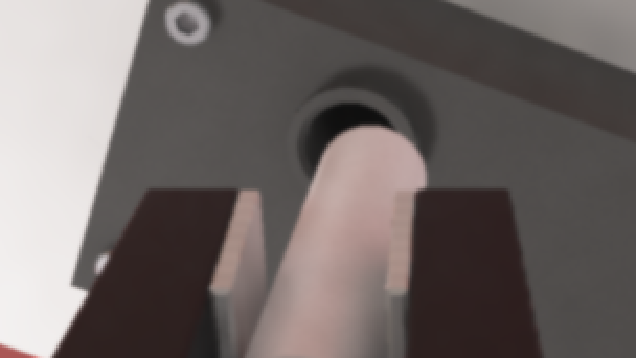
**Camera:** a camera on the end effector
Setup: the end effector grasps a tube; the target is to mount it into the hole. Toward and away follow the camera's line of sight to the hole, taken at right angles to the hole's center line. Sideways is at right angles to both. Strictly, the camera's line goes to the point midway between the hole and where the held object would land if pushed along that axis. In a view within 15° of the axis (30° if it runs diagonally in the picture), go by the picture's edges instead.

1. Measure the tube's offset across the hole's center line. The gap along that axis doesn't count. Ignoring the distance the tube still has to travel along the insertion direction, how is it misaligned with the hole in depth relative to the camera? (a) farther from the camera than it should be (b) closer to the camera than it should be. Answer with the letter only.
b
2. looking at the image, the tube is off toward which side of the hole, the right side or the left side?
the right side
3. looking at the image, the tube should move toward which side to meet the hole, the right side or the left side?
the left side
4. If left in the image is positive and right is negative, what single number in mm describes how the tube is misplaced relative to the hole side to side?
-3 mm
